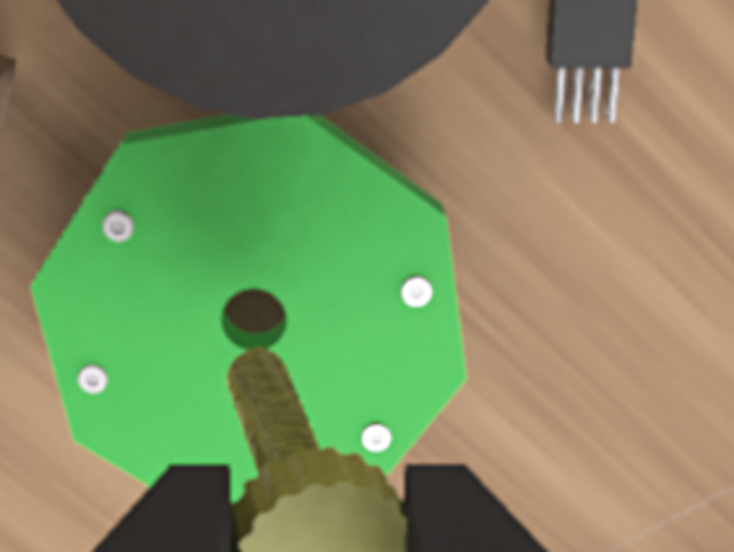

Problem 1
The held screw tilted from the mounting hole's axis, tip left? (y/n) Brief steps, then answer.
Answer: Tip at (256, 374)
30 mm back along its center line: (306, 505)
If it were straight, that would be at (247, 483)
The difference has a component of 60.5 px right
At about 9.18 px/mm, that's 60.5 / 9.18 = 6.6 mm
Its back end leans asin(6.6 / 30) = 13° that way, so its tip points left
Final answer: Yes
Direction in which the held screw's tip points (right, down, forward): [-0.21, -0.56, 0.80]
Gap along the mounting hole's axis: 18.9 mm
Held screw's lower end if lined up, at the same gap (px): (249, 373)
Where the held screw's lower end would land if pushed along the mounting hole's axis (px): (260, 320)
